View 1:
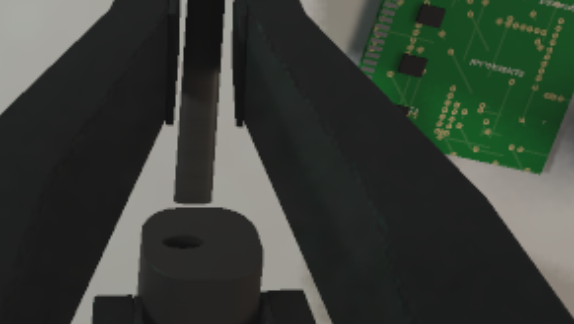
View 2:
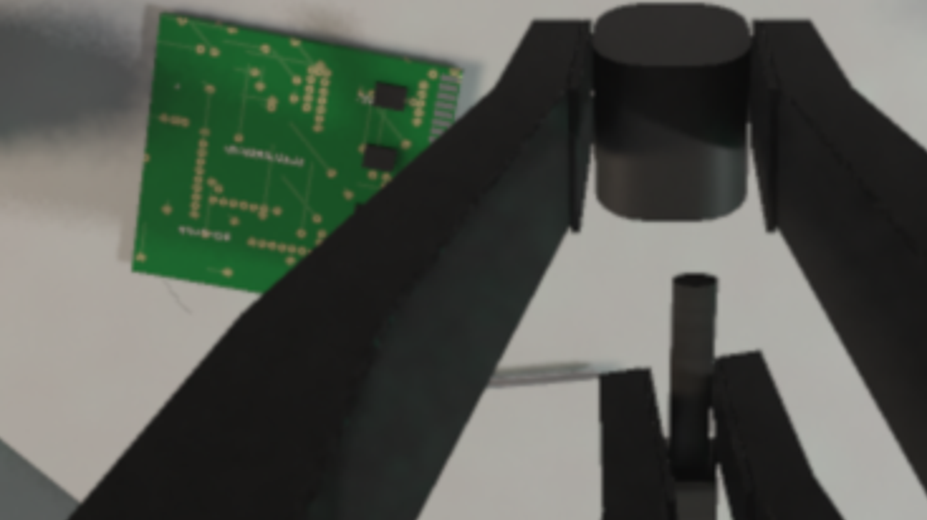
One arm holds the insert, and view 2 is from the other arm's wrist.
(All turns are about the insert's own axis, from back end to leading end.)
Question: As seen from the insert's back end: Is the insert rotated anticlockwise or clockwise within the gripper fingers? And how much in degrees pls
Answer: Anticlockwise, 8°
